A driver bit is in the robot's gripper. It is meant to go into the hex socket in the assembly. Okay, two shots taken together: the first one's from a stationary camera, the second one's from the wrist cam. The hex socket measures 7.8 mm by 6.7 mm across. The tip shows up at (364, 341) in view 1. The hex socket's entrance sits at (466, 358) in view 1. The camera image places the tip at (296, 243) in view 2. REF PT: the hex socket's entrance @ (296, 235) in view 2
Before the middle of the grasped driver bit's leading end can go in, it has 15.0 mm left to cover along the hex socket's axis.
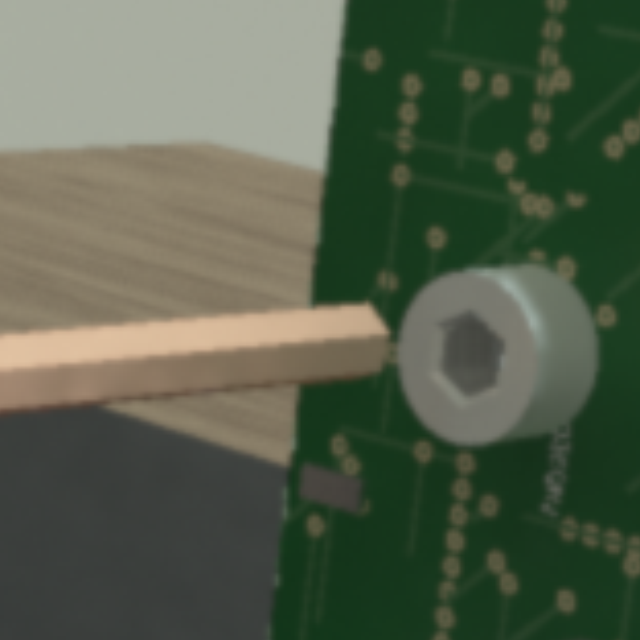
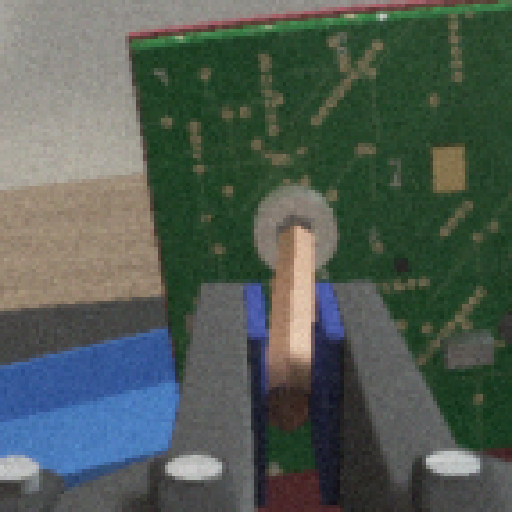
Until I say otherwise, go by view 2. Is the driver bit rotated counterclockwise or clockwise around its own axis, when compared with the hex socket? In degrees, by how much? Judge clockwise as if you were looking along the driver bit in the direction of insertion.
clockwise, 6°
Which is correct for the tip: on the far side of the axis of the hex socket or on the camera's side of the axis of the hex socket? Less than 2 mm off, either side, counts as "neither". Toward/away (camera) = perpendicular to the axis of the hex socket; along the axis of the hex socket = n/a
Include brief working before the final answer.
View 2: tip at (296, 243), hex socket at (296, 235)
View 1: tip at (364, 341), hex socket at (466, 358)
Let g be the gap along the axis, d the offset away from view 2's camera, and s the offset to the right in view 2
s ≈ -0.3 mm
In view 2 it looks 1.3 mm out along the axis: 0.27 g + 0.96 d = 1.3
In view 1 it looks 8.9 mm out along the axis: 0.61 g + 0.17 d - 0.78 s = 8.9
Solving: g = 15.0 mm, d = -2.9 mm
Final answer: camera's side
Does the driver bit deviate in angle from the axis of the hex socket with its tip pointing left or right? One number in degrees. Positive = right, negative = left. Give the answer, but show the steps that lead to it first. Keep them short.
Tip at (296, 243)
50 mm back along its center line: (291, 338)
If it were straight, that would be at (316, 336)
The difference has a component of 25.0 px left
At about 6.96 px/mm, that's 25.0 / 6.96 = 3.6 mm
Its rear end leans asin(3.6 / 50) = 4° that way, so its tip points right
Final answer: 4
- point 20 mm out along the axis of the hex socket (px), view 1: (331, 377)
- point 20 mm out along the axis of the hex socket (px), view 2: (302, 264)
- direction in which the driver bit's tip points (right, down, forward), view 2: [0.06, -0.37, 0.93]
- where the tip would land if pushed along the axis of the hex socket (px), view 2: (291, 222)
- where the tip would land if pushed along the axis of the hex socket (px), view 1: (465, 328)
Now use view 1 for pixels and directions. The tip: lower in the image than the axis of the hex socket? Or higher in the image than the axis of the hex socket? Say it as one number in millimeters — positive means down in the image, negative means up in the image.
-2.8
